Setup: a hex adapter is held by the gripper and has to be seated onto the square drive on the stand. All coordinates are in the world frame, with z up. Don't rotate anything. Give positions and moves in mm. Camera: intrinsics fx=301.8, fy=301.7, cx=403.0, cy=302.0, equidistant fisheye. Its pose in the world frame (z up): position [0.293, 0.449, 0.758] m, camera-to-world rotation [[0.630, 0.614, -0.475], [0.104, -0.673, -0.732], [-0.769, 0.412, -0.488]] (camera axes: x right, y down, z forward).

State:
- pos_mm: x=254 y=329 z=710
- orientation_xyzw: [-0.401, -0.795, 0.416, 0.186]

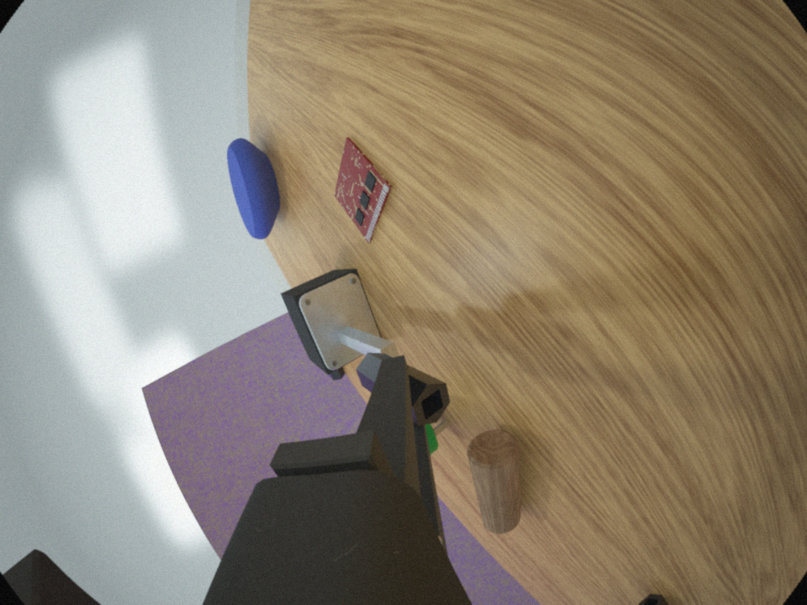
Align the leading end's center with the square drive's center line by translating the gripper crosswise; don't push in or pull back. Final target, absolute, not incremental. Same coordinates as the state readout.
x=253 y=331 z=697
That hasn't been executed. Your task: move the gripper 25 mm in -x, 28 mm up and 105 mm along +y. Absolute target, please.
x=229 y=434 z=738
